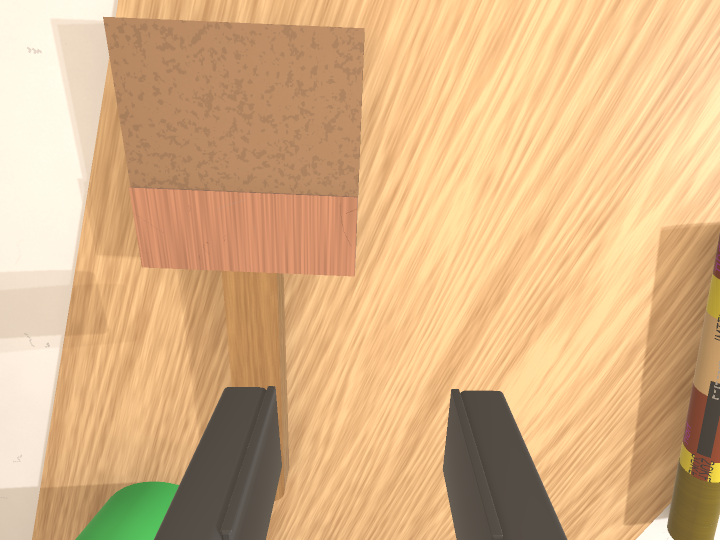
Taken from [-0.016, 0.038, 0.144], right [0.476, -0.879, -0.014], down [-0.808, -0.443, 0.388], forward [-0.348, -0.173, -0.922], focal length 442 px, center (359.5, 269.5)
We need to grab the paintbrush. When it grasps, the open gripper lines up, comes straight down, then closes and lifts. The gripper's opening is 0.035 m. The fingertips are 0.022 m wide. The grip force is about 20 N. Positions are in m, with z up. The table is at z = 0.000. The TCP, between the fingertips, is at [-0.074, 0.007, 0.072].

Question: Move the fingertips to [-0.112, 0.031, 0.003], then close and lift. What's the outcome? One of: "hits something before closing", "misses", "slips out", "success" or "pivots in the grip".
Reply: success

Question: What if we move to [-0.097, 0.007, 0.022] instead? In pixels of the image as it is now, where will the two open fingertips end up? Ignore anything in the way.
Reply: [278, 366] and [384, 367]

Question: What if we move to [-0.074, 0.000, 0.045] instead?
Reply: [322, 365] and [452, 367]
